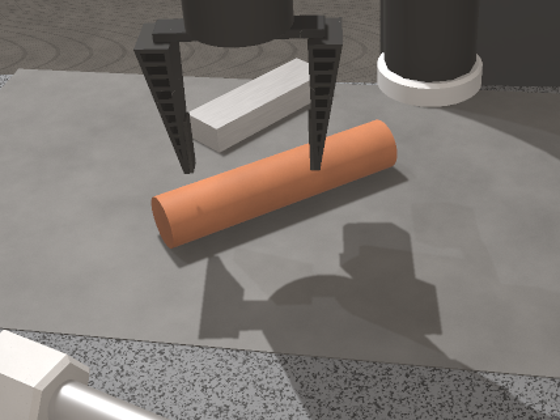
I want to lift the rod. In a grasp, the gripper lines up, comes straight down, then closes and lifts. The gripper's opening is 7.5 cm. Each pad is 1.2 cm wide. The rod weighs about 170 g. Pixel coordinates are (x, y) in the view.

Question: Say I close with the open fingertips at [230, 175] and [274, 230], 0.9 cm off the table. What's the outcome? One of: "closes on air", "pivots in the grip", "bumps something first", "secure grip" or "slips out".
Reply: secure grip
